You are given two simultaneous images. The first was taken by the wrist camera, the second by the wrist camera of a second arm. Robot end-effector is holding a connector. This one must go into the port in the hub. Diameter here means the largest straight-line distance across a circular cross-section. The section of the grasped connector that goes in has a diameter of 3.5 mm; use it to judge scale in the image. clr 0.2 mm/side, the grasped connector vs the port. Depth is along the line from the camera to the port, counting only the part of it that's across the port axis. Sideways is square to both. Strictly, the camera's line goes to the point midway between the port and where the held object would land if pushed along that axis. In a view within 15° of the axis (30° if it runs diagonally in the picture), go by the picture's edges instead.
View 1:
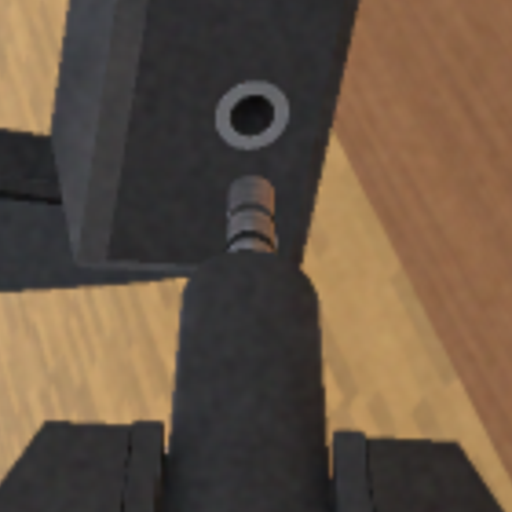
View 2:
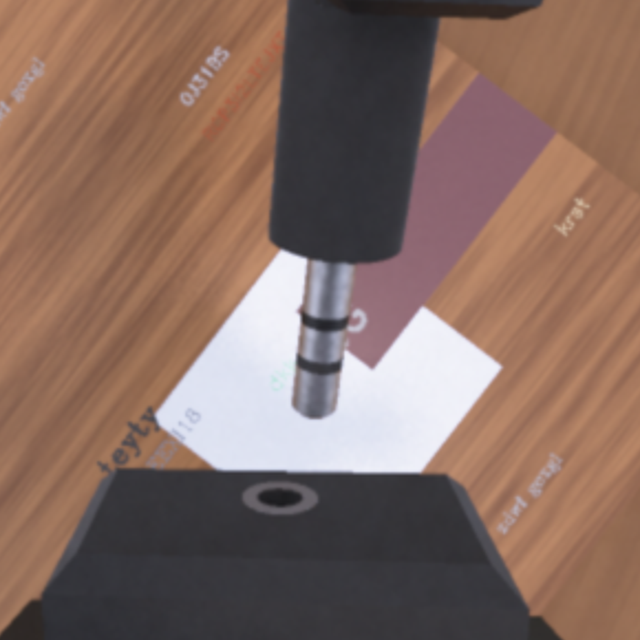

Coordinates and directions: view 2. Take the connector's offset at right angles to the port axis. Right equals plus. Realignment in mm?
-2.6 mm

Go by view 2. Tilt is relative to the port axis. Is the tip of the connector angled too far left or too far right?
Too far left

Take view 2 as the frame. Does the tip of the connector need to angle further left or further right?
Further right

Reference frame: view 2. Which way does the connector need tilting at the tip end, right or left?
Right

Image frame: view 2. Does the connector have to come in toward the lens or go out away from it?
out

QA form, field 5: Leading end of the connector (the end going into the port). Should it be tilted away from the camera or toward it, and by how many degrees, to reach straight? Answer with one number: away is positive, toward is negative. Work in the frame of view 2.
-13°

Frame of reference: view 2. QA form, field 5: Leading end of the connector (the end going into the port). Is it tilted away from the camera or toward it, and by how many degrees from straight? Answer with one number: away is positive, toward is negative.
13°
